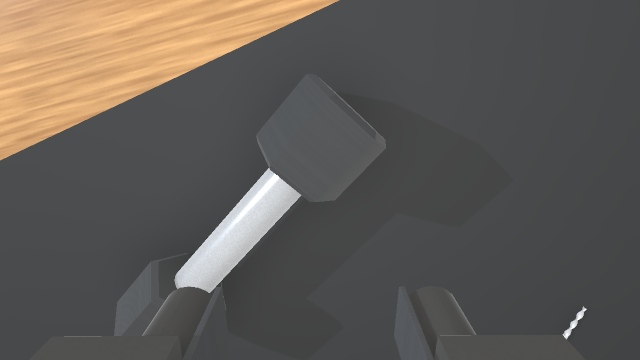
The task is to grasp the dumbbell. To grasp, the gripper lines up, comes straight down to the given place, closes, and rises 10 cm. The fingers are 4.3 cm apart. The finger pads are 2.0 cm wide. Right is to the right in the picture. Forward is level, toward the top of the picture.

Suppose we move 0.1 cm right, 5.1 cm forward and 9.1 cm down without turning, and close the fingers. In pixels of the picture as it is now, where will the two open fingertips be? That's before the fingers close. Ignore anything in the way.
(271, 90) and (361, 91)

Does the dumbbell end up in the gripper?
No

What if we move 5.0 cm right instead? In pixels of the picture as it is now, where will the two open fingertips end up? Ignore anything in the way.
(423, 318) and (590, 317)

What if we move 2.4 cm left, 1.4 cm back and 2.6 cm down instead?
(182, 295) and (305, 294)

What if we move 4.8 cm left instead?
(38, 319) and (208, 319)

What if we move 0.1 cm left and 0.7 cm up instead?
(212, 341) and (395, 341)

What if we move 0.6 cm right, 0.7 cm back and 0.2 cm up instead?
(252, 346) and (420, 346)

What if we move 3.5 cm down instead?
(253, 246) and (372, 246)

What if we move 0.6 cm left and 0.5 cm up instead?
(196, 333) and (374, 332)
